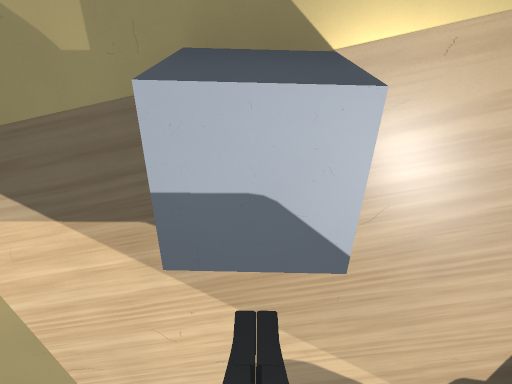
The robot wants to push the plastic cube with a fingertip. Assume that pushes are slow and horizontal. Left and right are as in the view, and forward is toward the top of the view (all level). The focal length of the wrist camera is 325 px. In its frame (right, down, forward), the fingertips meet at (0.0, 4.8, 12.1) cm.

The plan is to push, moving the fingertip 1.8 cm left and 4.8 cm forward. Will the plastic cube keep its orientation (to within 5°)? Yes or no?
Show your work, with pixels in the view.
The push goes from (256, 322) to (194, 216).
In the view, it goes mostly up.
The center of mass is at (257, 150). Projected to the push's height, it's at (257, 165).
The push's line passes left of the center of mass.
Pushing up, left of the center of mass, turns it clockwise.
Answer: No
